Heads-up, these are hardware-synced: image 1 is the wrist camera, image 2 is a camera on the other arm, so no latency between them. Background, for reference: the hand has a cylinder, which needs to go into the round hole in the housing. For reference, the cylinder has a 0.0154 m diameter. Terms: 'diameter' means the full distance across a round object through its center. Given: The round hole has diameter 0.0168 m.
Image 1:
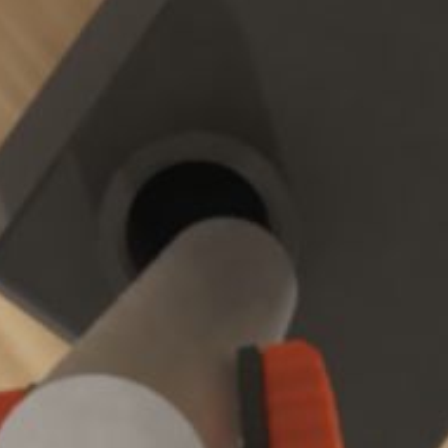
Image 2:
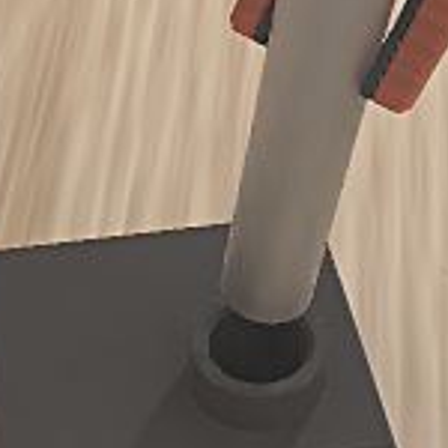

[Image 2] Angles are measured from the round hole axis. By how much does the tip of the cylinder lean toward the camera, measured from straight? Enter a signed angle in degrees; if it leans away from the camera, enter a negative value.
-3.5°

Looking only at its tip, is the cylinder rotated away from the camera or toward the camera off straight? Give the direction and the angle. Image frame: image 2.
Away from the camera, 3.5°

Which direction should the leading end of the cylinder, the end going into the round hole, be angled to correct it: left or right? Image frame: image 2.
right

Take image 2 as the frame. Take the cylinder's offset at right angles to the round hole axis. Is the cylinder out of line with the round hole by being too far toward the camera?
No

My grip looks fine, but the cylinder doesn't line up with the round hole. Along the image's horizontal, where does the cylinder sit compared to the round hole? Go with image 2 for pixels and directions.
To the right of it.

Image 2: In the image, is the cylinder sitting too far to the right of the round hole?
Yes

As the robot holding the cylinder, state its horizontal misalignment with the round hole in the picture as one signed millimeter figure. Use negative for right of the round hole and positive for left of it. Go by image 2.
-0.7 mm
